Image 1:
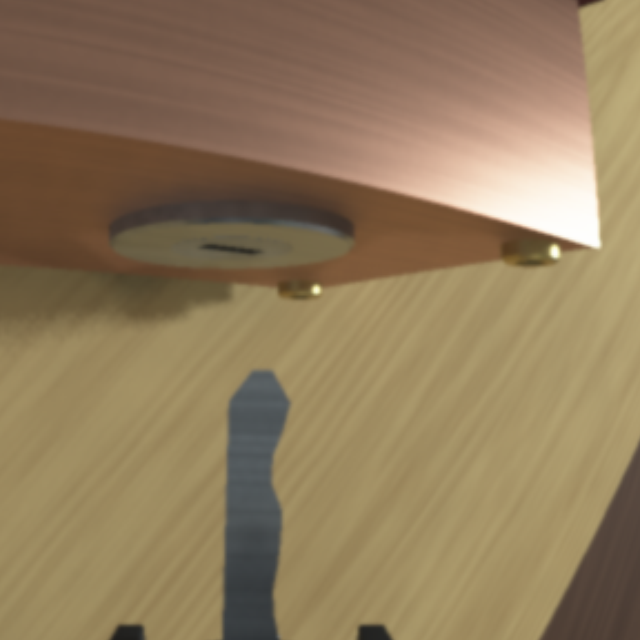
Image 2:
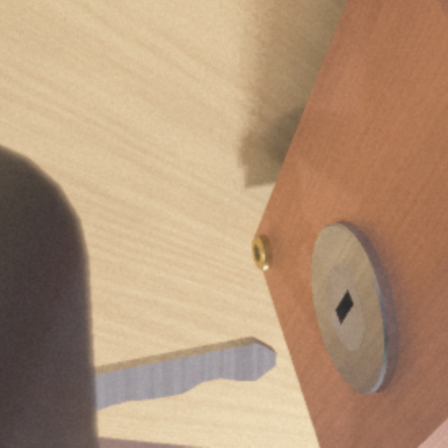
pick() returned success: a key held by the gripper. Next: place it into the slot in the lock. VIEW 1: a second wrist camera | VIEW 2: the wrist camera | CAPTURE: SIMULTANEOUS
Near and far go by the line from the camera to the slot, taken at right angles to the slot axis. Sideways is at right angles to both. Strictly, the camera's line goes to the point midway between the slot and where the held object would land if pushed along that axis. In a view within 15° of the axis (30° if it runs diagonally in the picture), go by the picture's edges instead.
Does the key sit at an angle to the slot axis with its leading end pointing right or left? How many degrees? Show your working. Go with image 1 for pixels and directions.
Leading end at (262, 370)
20 mm back along its center line: (256, 579)
If it were straight, that would be at (262, 578)
The difference has a component of 6.2 px left
At about 10.35 px/mm, that's 6.2 / 10.35 = 0.6 mm
Its rear end leans asin(0.6 / 20) = 2° that way, so its leading end points right
So: 2° right
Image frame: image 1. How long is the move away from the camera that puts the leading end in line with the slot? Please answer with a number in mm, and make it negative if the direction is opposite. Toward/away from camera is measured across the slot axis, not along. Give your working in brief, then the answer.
Image 1: leading end at (262, 370), slot at (231, 249)
Image 2: leading end at (274, 355), slot at (344, 307)
Let g be the gap along the axis, d the offset away from image 1's camera, and s the offset to the right in image 1
s ≈ 3.0 mm
In image 1 it looks 11.6 mm out along the axis: 0.98 g + 0.19 d = 11.6
In image 2 it looks 4.5 mm across the axis (down is positive): -0.55 d + 0.83 s = 4.5
Solving: g = 12.5 mm, d = -3.7 mm
So: 3.7
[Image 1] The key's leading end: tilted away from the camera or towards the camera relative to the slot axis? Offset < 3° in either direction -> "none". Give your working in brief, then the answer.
If it were straight, the key would be seen about 87° from end-on
It's seen about 86° from end-on
Its rear end leans 87 - 86 = 1° towards the camera, so its leading end points away from the camera
So: none
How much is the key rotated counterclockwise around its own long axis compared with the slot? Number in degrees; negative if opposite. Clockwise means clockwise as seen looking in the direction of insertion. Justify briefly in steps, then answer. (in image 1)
Across its leading end, its midline runs from (252, 370) to (272, 371)
Matched to the slot, that would run from (254, 370) to (270, 371)
So it's rolled about 35° counterclockwise
So: 35
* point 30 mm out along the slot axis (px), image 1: (231, 547)
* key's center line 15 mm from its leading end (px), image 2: (169, 377)
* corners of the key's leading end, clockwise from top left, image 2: (271, 346), (276, 353), (276, 365), (271, 358)
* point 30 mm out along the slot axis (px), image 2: (143, 348)
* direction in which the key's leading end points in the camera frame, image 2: [0.93, -0.06, 0.36]
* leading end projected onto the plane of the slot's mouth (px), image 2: (354, 338)
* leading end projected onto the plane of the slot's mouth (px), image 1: (262, 242)
